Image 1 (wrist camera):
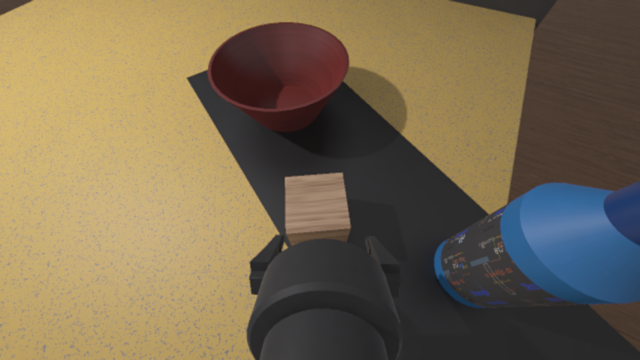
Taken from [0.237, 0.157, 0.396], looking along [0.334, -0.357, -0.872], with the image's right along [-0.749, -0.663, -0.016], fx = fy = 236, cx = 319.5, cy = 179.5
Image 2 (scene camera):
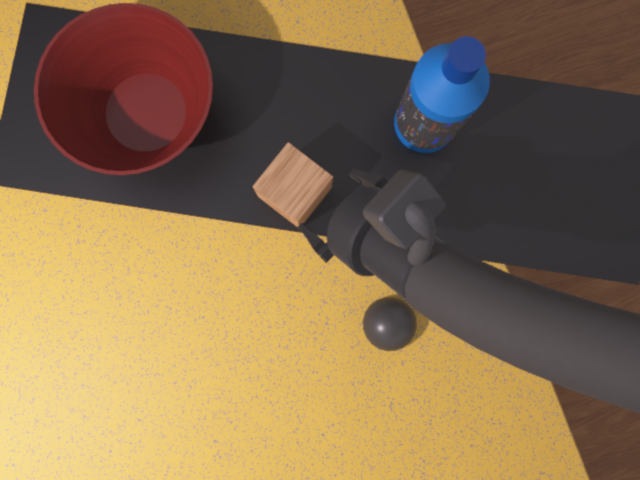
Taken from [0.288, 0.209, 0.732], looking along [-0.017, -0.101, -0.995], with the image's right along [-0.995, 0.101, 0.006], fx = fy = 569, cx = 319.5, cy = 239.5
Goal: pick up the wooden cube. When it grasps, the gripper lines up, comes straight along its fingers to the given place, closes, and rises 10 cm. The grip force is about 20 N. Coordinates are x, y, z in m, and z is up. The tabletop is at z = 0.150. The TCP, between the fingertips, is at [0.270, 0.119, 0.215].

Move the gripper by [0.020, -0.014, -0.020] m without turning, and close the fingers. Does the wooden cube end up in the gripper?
Yes.

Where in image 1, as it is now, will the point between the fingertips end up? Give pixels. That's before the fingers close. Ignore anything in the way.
[317, 218]

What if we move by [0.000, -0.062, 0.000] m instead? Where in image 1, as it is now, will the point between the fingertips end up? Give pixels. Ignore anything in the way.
[371, 184]

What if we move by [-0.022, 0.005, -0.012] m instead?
[342, 266]

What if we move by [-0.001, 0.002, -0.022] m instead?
[324, 248]

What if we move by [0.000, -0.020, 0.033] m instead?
[344, 202]

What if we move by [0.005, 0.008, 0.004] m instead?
[313, 240]

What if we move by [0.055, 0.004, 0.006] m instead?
[271, 196]

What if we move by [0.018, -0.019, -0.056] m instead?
[323, 227]
